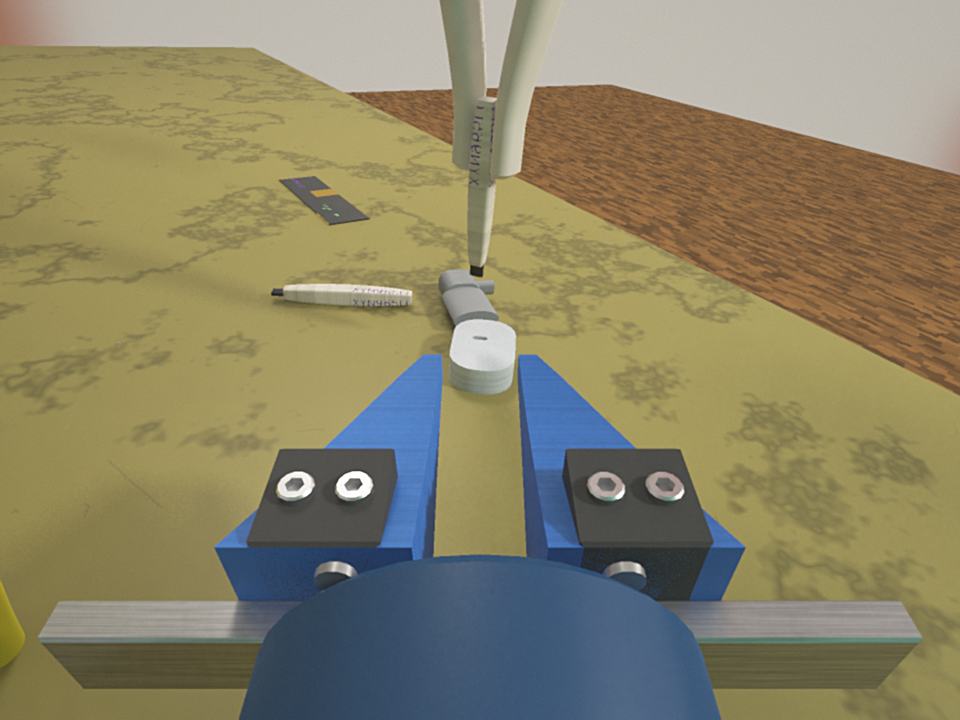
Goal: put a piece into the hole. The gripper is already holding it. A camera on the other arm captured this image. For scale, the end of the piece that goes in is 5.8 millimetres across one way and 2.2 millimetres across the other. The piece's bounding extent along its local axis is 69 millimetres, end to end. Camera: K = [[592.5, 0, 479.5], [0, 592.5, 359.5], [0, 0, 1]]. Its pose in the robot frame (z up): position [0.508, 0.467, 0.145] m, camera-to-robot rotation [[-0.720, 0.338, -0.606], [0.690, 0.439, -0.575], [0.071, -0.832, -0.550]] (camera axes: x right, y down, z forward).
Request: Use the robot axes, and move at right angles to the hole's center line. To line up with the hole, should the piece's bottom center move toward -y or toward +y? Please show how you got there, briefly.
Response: Move to the right ≈ 3.5 mm, along [-0.70, 0.72, 0.00]
Move further from the camera ≈ -1.9 mm, along [-0.72, -0.70, 0.00]
y: 3.5 × 0.72 + -1.9 × -0.7 = 3.8 mm
Final answer: +y

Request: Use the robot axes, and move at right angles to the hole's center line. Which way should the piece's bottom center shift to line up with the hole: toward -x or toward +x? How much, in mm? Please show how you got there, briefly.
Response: Move to the right ≈ 3.5 mm, along [-0.70, 0.72, 0.00]
Move further from the camera ≈ -1.9 mm, along [-0.72, -0.70, 0.00]
x: 3.5 × -0.7 + -1.9 × -0.72 = -1.1 mm
Final answer: 1.1 mm -x

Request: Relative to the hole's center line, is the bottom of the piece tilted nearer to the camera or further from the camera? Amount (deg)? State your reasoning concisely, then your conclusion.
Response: Bottom at [476, 275]
50 mm back along its center line: [484, 154]
If it were straight, that would be at [485, 150]
The difference has a component of 3.3 px nearer to the camera
At about 0.71 px/mm, that's 3.3 / 0.71 = 4.6 mm
Its upper end leans asin(4.6 / 50) = 5° that way, so its bottom points further from the camera
Final answer: 5° further

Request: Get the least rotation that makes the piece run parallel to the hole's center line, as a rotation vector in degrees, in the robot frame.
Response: [3, -4, 0]

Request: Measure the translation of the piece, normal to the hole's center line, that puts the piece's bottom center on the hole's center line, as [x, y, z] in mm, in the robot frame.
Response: [-1.1, 3.9, 0.0]

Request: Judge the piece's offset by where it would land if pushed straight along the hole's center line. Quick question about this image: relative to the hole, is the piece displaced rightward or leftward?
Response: It's displaced leftward.

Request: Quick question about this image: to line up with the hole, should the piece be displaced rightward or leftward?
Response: It should be displaced rightward.

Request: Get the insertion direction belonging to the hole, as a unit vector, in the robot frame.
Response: [0.00, 0.00, -1.00]

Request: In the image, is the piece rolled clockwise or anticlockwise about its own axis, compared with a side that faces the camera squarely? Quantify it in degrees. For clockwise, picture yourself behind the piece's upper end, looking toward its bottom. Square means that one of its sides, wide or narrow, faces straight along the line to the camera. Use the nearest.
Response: Unclear from this view: somewhere between 43° clockwise and 10° clockwise. A closer look or another angle would help.

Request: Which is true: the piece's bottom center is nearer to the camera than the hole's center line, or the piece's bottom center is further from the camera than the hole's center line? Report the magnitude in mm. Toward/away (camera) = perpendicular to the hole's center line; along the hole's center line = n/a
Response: 1.9 mm further

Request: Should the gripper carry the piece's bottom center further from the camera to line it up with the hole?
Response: no
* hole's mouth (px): [479, 337]
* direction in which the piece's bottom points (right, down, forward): [-0.06, 0.78, 0.62]
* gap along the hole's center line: 28.6 mm
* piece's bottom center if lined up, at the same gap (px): [484, 278]
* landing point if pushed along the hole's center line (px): [471, 334]
